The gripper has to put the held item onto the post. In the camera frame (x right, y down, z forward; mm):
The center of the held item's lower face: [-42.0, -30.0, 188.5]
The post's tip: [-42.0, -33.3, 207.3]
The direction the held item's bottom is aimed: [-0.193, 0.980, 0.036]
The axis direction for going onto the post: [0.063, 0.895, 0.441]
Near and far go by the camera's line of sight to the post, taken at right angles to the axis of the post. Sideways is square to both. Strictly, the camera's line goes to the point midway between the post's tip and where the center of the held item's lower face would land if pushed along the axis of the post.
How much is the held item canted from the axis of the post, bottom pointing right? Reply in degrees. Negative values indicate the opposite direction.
-20
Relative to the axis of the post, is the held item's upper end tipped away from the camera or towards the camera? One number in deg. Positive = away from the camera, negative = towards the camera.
21
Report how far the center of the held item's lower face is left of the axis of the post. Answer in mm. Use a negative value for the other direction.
4.0
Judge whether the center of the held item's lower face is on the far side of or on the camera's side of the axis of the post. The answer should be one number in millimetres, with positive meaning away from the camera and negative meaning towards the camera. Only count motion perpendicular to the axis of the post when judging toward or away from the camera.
-17.9
